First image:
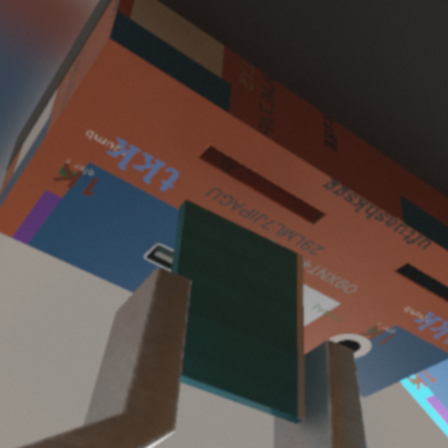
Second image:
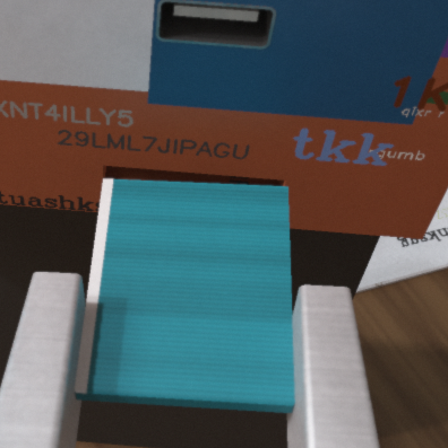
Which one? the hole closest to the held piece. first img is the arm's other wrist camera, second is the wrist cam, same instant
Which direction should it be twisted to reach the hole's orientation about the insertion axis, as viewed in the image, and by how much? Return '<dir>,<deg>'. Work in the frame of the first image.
clockwise,3.4

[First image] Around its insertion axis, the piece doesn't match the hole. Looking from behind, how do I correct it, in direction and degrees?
Clockwise by 3.4°

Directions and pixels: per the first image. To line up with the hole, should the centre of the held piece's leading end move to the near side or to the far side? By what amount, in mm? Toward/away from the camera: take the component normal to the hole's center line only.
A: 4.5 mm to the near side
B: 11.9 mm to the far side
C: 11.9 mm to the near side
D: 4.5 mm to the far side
A

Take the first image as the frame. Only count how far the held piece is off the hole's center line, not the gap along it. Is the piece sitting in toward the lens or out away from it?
out

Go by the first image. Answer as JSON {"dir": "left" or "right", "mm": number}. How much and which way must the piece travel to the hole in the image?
{"dir": "right", "mm": 3.3}

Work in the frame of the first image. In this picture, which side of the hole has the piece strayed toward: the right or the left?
It has strayed toward the left.

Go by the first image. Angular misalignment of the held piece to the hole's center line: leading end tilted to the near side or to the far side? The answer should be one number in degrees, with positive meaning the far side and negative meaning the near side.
-0.4

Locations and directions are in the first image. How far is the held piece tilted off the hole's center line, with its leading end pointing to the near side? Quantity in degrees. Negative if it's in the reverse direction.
+0.4
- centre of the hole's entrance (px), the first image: (264, 186)
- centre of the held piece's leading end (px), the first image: (243, 230)
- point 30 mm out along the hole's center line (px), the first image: (260, 334)
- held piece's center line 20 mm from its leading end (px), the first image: (238, 328)
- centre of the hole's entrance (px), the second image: (193, 181)
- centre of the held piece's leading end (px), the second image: (194, 186)
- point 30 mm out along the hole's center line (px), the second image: (183, 366)
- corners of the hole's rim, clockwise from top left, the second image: (104, 166), (284, 181), (280, 196), (104, 181)
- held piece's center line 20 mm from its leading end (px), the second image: (188, 312)
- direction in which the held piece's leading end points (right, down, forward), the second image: [0.08, -0.81, 0.58]
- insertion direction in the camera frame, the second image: [0.08, -0.81, 0.58]
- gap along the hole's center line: 6.1 mm
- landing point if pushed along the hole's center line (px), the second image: (196, 153)
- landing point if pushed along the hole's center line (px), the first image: (244, 205)
